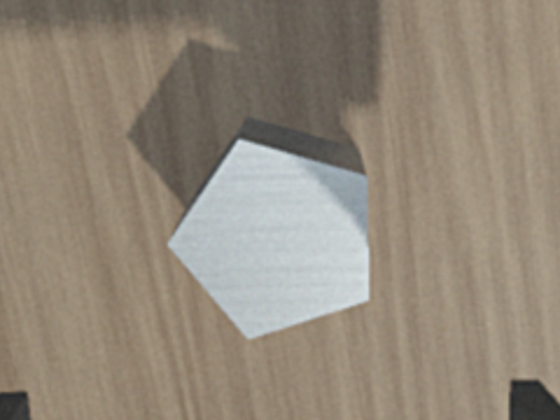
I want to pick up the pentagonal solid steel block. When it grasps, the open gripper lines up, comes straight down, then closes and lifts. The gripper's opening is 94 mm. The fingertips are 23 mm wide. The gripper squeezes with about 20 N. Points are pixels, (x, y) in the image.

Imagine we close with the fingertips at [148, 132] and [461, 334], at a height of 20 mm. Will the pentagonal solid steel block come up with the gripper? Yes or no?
Yes
